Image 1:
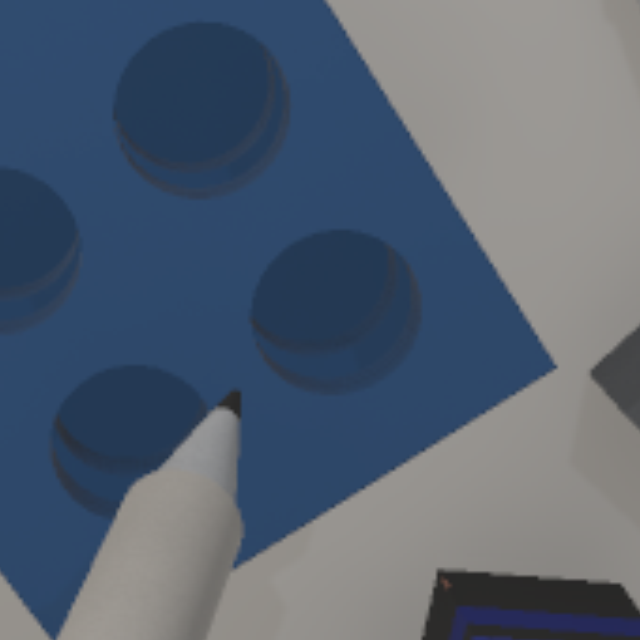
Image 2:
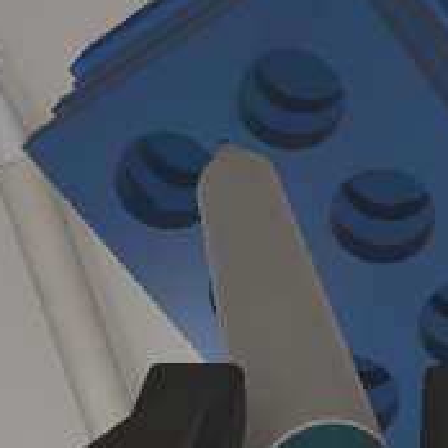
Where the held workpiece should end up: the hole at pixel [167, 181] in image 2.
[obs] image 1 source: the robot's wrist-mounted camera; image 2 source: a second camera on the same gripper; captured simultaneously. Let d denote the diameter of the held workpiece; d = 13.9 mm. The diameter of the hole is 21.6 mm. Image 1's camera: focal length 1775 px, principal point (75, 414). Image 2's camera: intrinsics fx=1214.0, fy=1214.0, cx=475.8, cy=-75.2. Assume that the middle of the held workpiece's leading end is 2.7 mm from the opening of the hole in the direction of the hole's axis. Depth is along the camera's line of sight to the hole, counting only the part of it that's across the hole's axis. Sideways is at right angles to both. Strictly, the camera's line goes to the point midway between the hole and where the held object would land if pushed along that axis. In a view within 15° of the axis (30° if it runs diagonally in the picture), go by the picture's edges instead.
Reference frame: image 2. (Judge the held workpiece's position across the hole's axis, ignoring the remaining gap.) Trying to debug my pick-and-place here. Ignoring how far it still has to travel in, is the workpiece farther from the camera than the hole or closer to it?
Closer
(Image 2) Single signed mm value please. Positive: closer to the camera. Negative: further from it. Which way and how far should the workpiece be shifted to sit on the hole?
-14
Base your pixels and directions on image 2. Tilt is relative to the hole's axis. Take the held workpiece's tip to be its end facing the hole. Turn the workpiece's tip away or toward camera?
toward
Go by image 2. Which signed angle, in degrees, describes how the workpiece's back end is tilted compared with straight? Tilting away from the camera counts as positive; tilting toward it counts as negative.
-16°
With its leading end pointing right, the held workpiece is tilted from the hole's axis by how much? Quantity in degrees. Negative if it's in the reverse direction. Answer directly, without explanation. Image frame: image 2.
-9
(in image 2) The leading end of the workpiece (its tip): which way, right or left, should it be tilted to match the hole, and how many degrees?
Right, 9°
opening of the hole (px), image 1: (336, 313)
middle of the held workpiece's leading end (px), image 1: (235, 393)
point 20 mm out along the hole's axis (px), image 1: (361, 359)
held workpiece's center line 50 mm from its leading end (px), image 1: (142, 616)
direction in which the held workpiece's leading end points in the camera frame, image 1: [0.27, -0.47, 0.84]
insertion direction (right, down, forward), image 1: [0.00, -0.32, 0.95]
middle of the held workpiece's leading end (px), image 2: (225, 142)
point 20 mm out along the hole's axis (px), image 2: (140, 232)
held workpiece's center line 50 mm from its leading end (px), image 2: (248, 223)
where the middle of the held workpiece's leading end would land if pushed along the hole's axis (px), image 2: (227, 136)
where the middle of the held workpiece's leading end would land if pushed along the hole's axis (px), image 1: (233, 387)
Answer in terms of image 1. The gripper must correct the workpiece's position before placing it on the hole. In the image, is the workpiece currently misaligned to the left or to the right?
To the left
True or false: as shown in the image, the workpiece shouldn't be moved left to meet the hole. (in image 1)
True
